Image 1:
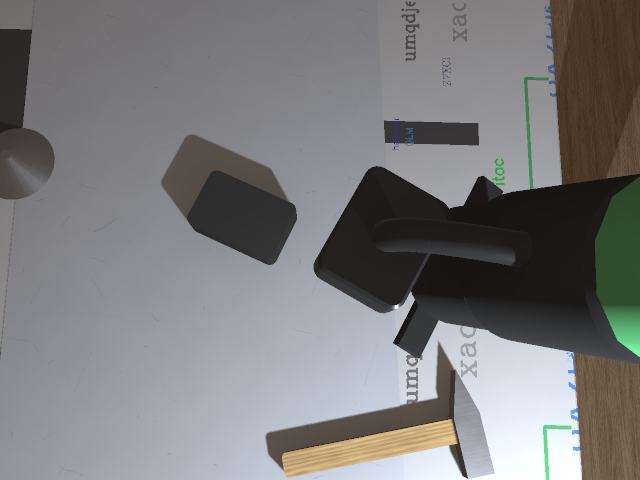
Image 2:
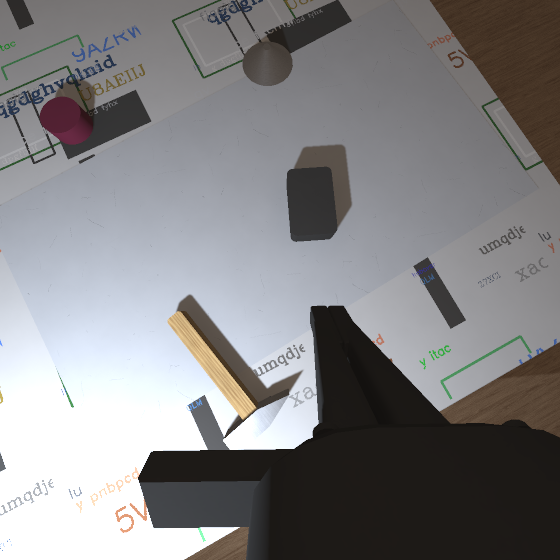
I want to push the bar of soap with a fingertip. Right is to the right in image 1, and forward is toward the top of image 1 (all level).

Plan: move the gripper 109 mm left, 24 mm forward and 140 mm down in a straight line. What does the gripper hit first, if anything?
Nothing
